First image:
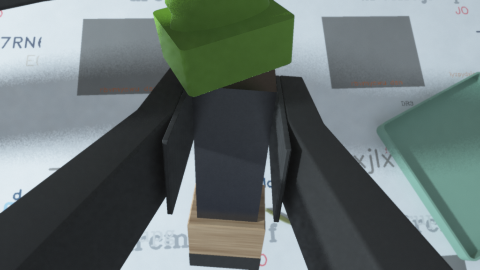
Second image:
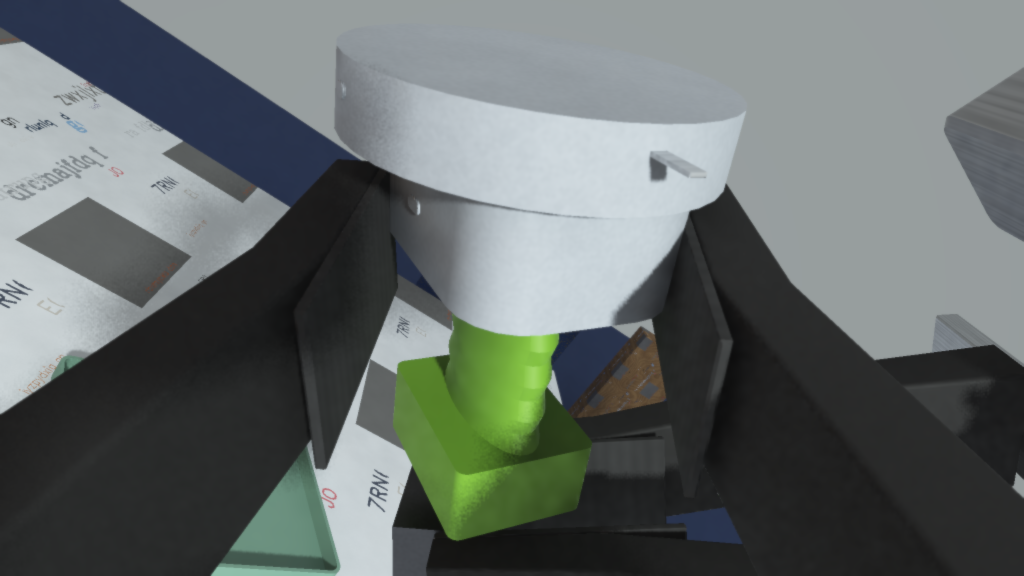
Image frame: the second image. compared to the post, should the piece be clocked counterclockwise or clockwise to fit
clockwise
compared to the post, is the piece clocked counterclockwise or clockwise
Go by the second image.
counterclockwise
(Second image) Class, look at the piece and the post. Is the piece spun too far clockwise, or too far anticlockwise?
anticlockwise
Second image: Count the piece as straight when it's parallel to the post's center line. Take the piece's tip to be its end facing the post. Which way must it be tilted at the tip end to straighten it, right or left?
right
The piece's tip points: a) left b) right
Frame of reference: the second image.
a
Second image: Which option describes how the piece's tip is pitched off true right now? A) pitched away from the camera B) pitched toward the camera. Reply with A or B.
A
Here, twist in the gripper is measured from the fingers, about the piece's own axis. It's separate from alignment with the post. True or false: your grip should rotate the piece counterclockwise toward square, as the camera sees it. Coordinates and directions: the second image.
False
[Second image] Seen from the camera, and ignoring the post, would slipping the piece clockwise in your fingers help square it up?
Yes
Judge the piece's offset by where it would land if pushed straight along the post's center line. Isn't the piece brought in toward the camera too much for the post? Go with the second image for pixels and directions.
Yes
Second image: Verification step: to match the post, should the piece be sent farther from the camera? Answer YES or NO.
YES
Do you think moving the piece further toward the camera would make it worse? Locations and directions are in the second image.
Yes
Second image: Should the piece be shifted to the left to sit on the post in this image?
Yes
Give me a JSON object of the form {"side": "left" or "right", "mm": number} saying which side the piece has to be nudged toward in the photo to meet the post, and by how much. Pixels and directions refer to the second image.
{"side": "left", "mm": 4.8}
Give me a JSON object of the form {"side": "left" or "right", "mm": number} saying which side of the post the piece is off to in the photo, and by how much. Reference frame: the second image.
{"side": "right", "mm": 4.8}
